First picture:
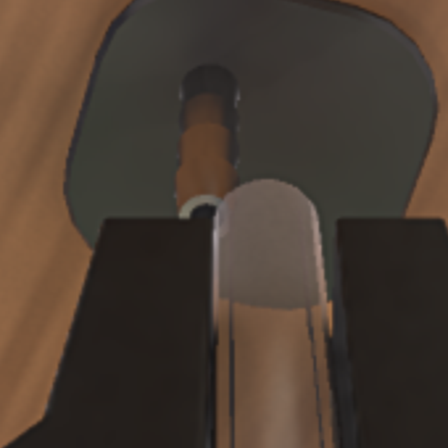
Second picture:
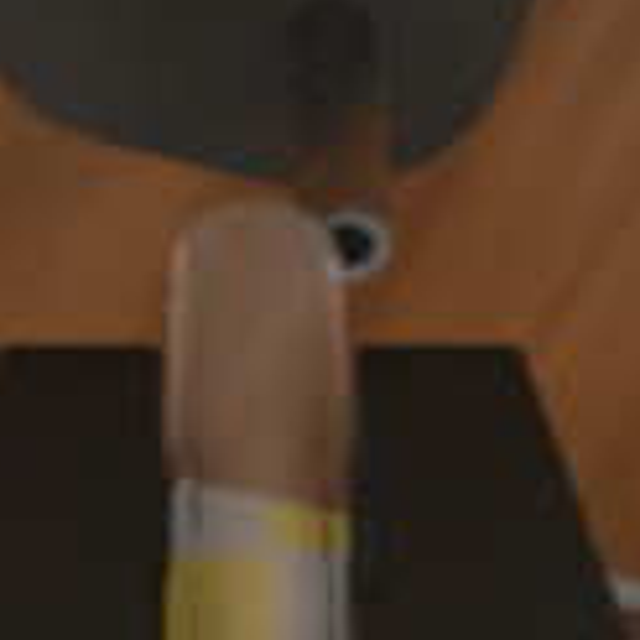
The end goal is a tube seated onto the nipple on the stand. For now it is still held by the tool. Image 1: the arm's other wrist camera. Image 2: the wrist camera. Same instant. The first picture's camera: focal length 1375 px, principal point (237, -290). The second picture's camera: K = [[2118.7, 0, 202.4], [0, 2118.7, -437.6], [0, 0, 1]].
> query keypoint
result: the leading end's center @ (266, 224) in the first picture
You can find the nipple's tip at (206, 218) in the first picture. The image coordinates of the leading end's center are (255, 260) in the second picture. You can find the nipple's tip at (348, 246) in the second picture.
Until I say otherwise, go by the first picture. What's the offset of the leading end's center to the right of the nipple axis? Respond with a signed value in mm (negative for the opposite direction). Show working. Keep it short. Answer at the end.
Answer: Leading end at (266, 224), nipple at (206, 218)
Gap along the axis ≈ 1.0 mm
Pushed straight on, it lands at (265, 216)
Its miss has a component of 59.6 px to the right
Scale that way ≈ 11.55 px/mm
Offset = 59.6 / 11.55 = 5.2 mm
Answer: 5.2

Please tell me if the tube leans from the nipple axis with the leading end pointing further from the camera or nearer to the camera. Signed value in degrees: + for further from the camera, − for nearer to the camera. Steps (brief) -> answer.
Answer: Leading end at (266, 224)
20 mm back along its center line: (274, 389)
If it were straight, that would be at (272, 400)
The difference has a component of 10.4 px nearer to the camera
At about 11.51 px/mm, that's 10.4 / 11.51 = 0.9 mm
Its back end leans asin(0.9 / 20) = 3° that way, so its leading end points further from the camera
Answer: 3

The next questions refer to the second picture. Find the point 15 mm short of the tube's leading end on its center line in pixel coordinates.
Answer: (260, 477)

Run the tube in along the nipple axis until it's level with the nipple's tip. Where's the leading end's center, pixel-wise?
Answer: (255, 248)
